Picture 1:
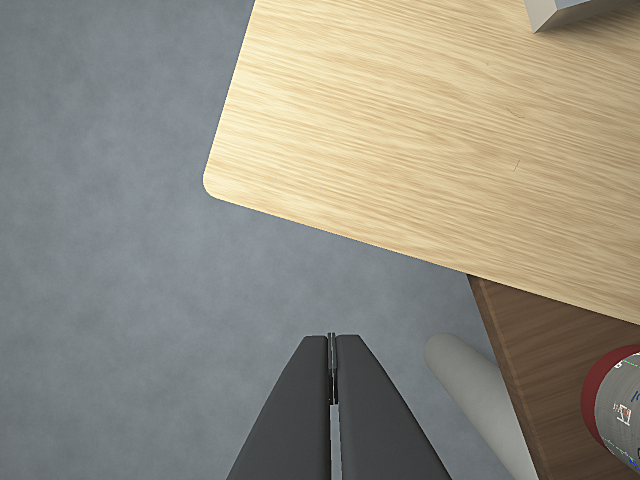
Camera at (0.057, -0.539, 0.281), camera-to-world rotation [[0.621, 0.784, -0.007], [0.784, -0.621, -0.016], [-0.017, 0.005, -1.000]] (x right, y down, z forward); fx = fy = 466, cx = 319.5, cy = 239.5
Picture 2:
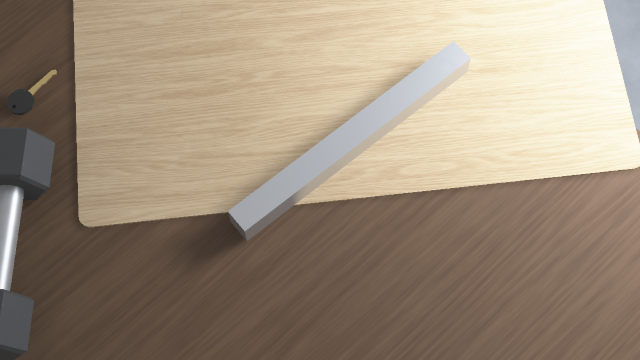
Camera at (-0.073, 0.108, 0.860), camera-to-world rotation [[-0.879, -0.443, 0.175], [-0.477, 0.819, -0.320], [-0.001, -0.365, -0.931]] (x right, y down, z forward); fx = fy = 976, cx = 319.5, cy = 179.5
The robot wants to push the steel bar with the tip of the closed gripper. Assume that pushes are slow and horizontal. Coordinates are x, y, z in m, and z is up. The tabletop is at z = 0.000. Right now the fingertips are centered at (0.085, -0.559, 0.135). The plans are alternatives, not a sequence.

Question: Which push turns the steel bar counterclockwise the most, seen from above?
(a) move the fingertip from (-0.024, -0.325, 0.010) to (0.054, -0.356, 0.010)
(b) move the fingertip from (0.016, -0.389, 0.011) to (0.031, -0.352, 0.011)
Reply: (a)

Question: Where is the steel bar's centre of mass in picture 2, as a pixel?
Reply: (352, 138)

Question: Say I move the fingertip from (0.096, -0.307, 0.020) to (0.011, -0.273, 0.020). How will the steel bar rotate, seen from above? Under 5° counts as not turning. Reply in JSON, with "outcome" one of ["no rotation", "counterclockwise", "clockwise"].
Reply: {"outcome": "clockwise"}

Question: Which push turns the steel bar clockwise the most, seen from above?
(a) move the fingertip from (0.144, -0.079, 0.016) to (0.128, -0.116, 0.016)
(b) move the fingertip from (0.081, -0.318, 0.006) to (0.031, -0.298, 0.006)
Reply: (b)

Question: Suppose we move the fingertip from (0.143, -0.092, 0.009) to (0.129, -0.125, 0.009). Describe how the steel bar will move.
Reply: It slides along with almost no turn.

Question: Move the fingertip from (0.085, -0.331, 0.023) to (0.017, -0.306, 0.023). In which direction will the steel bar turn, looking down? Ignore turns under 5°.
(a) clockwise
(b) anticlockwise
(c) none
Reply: a

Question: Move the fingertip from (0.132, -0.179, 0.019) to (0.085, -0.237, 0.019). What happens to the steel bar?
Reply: It slides along with almost no turn.
